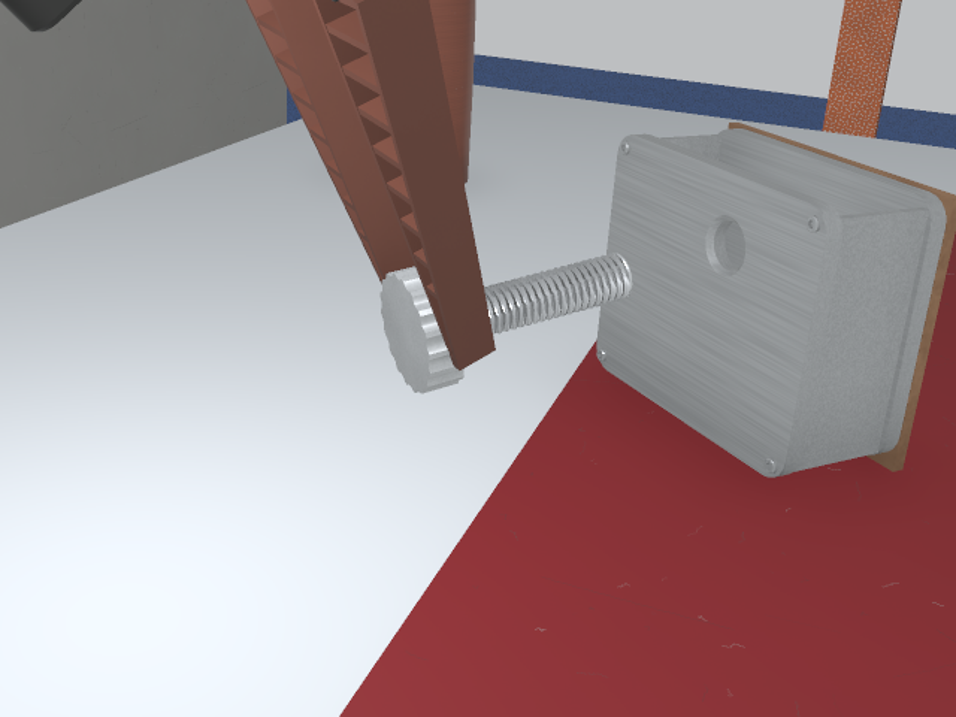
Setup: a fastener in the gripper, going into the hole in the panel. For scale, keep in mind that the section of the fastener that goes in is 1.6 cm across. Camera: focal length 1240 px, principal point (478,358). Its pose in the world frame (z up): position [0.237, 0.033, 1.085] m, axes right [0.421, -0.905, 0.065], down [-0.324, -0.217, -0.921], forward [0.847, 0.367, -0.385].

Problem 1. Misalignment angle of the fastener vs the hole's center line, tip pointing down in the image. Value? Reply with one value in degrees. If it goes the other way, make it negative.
-7
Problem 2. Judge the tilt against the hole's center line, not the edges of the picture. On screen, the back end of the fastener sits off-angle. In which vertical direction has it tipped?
Down
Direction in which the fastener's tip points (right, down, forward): [0.90, -0.25, 0.36]
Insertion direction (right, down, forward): [0.88, -0.13, 0.46]
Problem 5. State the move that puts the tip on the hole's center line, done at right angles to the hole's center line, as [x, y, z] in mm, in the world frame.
[-0.1, -0.2, 6.2]
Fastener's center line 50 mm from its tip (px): (484,312)
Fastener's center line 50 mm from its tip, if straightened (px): (487,291)
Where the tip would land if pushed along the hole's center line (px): (722,263)
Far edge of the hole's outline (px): (709,248)
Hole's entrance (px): (725,246)
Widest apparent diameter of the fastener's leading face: 44 px
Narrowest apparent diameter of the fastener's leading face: 21 px
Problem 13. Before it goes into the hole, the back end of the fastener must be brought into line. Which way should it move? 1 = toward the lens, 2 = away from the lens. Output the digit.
1
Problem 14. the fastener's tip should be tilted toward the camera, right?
no
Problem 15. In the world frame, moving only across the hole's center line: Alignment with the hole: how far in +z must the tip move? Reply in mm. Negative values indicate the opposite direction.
6.2
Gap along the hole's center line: 42.3 mm
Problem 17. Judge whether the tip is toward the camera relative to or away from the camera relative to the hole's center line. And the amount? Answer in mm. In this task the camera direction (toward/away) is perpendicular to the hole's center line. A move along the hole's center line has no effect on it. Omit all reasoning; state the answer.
Away, 2.5 mm
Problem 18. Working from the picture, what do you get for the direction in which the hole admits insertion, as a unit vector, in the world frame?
[0.80, -0.60, 0.00]
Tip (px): (620,275)
